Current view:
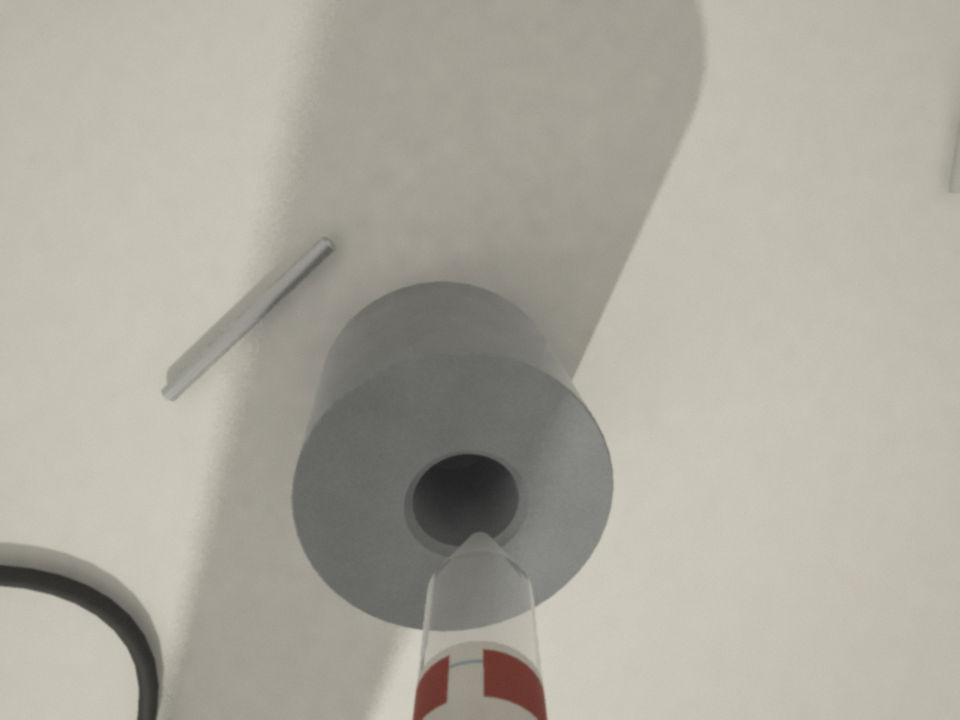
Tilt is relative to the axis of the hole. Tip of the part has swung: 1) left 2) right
2
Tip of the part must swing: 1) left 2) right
1
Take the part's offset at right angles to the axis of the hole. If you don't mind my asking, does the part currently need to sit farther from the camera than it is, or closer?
closer
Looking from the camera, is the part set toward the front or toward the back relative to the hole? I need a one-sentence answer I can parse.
It is set toward the back.
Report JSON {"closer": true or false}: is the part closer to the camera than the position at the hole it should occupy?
{"closer": false}
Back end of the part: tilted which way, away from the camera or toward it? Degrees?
Toward the camera, 2.7°
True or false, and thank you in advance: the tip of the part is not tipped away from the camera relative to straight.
False
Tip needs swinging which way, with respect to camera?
Toward the camera.
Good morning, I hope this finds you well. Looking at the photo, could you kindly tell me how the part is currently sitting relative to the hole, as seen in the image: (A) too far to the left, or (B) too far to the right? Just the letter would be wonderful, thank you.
B
